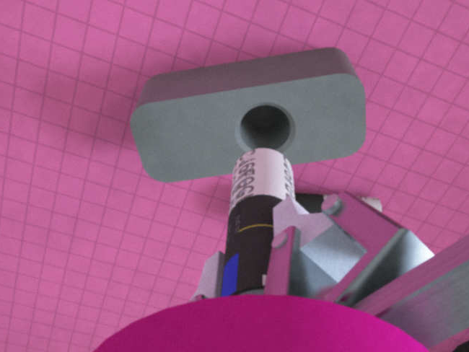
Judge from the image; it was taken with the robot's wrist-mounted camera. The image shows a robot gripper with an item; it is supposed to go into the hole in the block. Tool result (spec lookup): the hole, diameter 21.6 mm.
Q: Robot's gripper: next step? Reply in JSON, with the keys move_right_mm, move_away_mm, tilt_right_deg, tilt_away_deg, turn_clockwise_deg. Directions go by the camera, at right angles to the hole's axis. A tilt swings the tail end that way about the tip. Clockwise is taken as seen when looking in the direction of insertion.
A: {"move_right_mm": 2.3, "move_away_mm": 2.9, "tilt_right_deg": 2, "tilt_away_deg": 1, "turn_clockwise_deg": 0}
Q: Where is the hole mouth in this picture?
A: (265, 131)
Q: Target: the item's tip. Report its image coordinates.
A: (262, 174)
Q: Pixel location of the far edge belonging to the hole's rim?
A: (267, 154)
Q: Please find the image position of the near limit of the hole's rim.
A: (263, 107)
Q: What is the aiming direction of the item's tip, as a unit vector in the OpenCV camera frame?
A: [0.01, -0.59, 0.81]
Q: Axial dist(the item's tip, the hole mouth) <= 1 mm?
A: no
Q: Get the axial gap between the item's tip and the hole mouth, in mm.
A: 40.3
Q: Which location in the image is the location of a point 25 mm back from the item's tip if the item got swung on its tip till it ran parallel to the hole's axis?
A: (265, 214)
